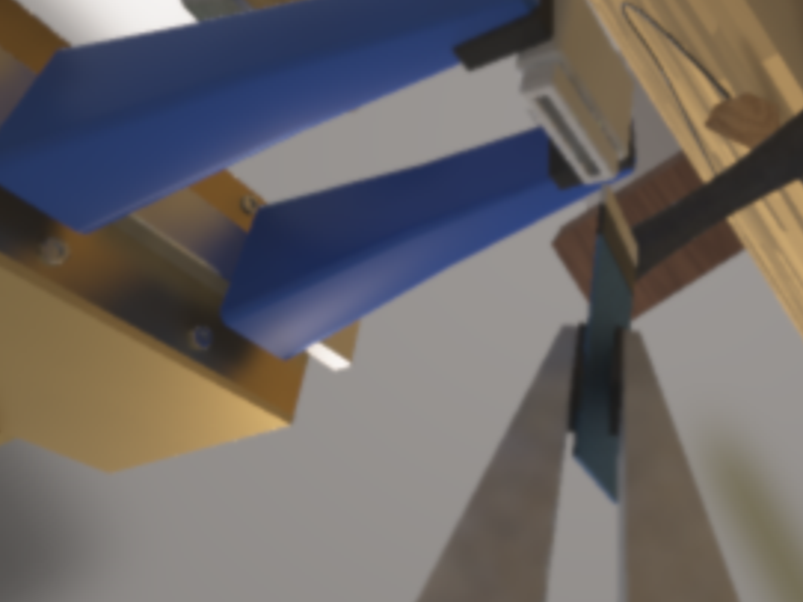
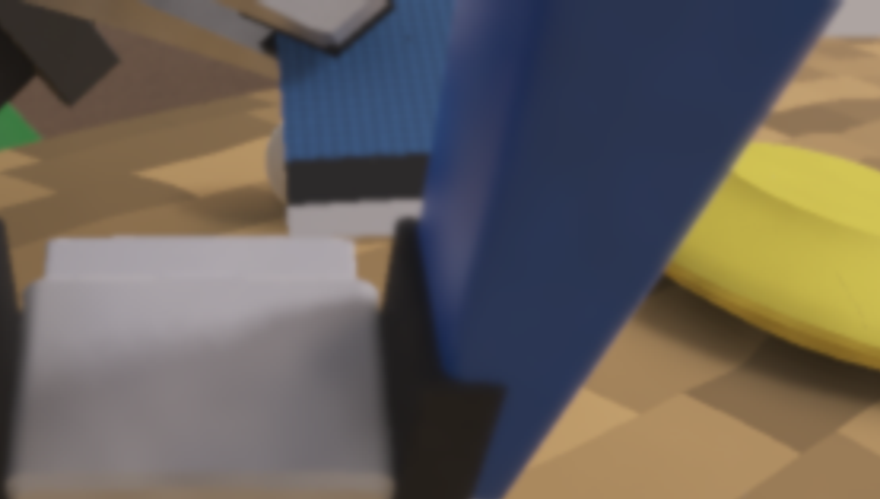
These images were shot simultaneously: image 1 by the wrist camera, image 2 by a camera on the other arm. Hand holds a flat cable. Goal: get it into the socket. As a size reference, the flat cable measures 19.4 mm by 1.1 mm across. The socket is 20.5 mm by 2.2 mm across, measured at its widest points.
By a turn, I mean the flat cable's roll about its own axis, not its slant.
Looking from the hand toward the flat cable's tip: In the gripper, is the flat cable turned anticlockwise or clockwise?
anticlockwise
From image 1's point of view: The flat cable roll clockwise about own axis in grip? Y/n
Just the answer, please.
no
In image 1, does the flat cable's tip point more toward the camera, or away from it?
away
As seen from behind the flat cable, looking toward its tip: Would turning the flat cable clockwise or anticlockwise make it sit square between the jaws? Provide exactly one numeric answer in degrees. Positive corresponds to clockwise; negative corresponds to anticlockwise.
19
